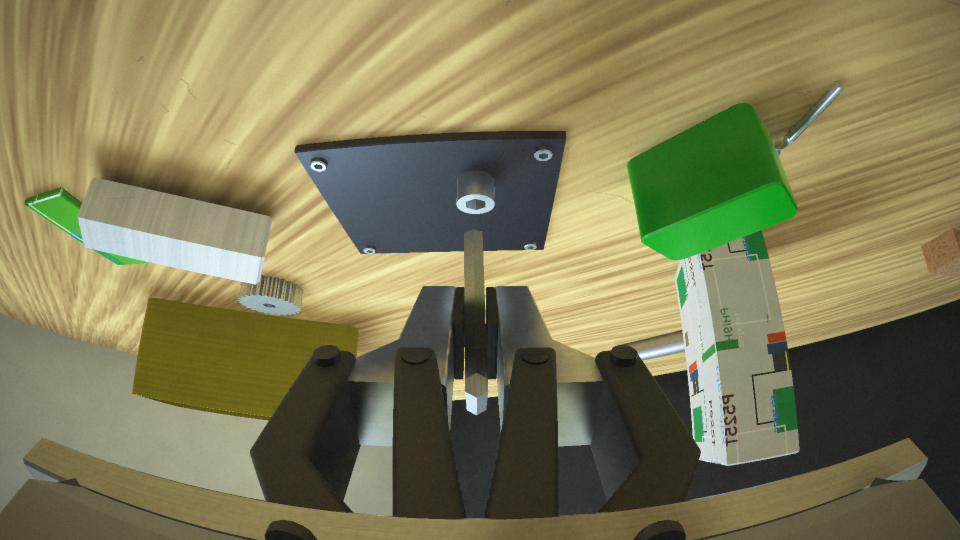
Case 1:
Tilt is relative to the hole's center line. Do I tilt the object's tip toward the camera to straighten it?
Yes.
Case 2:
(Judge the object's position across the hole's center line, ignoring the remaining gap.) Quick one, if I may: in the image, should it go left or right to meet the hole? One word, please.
right
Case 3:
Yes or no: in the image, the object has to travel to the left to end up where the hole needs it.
No
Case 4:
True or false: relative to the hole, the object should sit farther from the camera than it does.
False
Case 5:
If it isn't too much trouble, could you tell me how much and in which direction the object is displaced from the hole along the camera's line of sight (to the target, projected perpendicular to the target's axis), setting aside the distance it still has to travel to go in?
1.2 mm away from the camera
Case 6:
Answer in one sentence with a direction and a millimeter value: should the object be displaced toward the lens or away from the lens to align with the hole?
It should be displaced 1.2 mm toward the lens.
